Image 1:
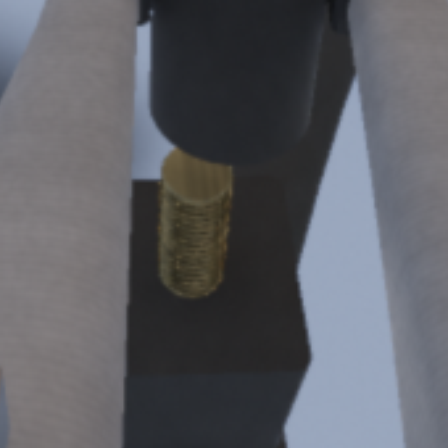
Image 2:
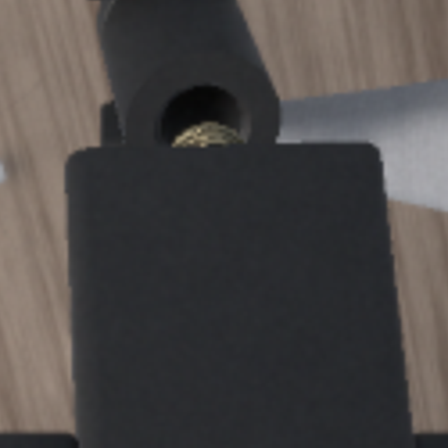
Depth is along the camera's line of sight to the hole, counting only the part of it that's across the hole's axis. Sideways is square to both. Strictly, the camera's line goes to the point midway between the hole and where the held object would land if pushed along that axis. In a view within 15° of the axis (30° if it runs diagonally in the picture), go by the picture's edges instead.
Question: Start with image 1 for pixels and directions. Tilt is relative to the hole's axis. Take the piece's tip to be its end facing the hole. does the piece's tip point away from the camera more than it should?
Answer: no
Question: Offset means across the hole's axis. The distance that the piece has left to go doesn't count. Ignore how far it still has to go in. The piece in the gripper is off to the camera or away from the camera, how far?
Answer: Away from the camera, 0.9 mm.
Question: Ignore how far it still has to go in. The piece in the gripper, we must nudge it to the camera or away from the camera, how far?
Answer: To the camera, 0.9 mm.
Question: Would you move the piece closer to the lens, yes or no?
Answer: Yes
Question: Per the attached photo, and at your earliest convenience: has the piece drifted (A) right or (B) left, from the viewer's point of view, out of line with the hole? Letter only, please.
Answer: B
